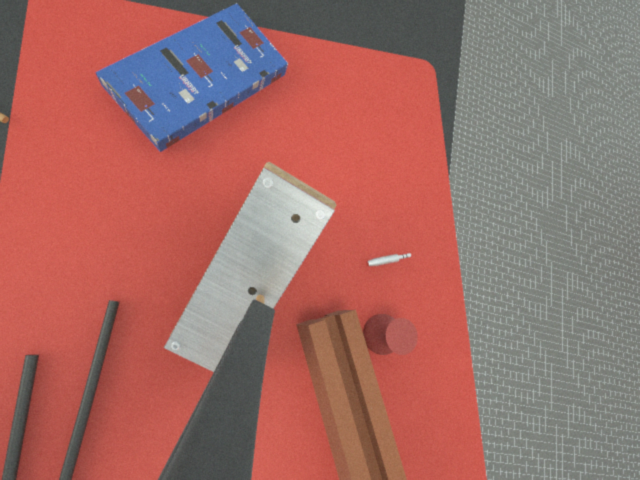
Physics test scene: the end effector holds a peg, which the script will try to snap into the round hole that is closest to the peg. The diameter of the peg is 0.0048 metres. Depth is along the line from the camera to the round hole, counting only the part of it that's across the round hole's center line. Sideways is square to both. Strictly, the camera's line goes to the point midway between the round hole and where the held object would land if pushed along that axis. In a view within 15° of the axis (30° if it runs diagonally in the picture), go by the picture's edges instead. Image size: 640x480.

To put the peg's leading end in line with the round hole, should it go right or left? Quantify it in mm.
5.6 mm left
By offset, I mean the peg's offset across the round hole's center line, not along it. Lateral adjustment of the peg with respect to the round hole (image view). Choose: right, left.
Left
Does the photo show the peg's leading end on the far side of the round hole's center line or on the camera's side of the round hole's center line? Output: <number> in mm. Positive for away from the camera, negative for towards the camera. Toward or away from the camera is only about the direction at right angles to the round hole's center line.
1.9
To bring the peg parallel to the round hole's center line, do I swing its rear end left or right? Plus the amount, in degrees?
Can't tell exactly from this view: probably between 26° left and 7° right. A closer look or another angle would help.
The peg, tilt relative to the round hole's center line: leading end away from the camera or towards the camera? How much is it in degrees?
Can't tell exactly from this view: probably between 23° towards and 13° away. I'd look again from closer, or from another side.
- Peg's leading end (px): (260, 298)
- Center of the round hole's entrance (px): (252, 291)
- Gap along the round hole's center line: 2.1 mm
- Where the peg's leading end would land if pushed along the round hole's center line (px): (260, 297)
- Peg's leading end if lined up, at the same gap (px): (251, 292)
